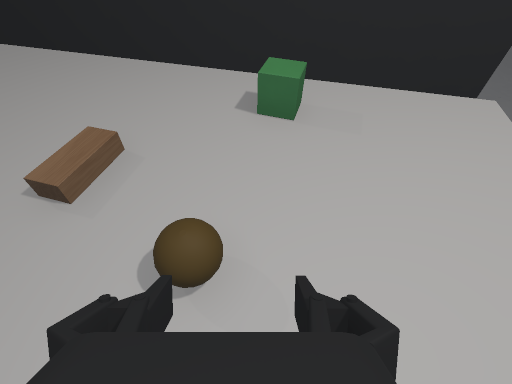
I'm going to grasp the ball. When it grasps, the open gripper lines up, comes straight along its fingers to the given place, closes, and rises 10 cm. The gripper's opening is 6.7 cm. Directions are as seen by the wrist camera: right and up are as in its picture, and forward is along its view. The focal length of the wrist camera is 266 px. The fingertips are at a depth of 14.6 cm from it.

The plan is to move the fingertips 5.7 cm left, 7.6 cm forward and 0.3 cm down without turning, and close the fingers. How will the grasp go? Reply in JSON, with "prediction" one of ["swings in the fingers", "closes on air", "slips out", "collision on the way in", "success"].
{"prediction": "collision on the way in"}

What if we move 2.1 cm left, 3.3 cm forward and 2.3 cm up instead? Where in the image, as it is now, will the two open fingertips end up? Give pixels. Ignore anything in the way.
(156, 242) and (256, 242)

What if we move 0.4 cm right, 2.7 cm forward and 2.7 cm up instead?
(191, 238) and (294, 238)

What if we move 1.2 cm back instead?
(164, 304) and (298, 304)

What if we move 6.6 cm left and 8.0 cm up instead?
(51, 148) and (174, 149)
